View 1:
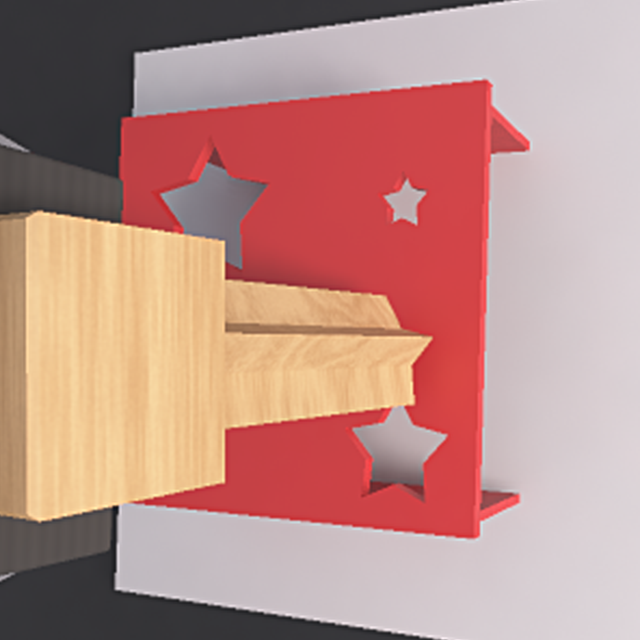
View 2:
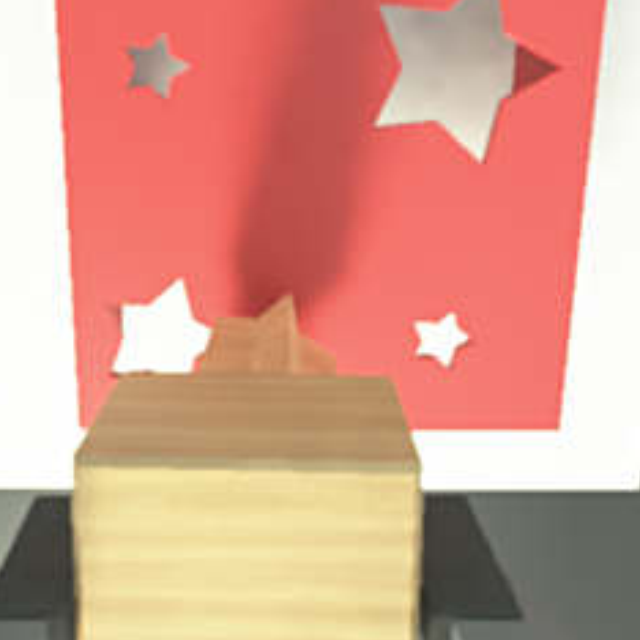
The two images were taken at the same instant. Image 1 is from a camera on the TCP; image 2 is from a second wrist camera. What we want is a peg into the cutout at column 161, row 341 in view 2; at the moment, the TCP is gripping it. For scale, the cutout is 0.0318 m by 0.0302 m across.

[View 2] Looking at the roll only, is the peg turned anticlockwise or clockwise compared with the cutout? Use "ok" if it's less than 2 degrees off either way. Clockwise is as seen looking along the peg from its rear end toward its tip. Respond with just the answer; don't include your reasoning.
ok

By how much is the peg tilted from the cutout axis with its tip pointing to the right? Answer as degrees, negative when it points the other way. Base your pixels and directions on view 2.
3

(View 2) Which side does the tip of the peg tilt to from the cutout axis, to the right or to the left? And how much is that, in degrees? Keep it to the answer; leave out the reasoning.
3 degrees right

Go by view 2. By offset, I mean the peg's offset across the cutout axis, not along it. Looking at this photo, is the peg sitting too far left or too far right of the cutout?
It's sitting too far right.

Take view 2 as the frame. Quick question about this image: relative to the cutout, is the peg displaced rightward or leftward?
It's displaced rightward.

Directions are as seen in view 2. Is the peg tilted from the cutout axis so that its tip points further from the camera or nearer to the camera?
further

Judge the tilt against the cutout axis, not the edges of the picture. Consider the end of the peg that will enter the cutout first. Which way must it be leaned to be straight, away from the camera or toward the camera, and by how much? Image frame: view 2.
Toward the camera, 6°

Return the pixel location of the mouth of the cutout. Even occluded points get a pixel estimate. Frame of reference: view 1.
(394,451)

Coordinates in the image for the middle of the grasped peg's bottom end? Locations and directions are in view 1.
(387,354)

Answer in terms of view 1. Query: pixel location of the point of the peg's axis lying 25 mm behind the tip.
(327,356)

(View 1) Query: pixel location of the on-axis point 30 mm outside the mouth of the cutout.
(334,462)

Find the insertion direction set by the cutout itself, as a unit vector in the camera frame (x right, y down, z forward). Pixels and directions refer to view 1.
[0.33, 0.03, 0.95]

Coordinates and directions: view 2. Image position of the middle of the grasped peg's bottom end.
(268,352)

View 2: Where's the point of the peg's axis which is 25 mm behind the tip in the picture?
(265,386)

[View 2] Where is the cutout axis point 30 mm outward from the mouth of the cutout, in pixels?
(147,395)

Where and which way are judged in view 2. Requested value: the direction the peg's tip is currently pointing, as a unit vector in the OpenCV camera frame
[0.05, -0.16, 0.99]

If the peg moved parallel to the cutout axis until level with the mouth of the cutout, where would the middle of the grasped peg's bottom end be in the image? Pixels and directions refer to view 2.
(268,342)

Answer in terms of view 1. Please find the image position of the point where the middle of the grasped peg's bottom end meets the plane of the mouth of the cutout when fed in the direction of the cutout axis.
(398,355)

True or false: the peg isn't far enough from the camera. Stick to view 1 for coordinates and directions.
True

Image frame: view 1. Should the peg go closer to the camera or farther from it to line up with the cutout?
Farther
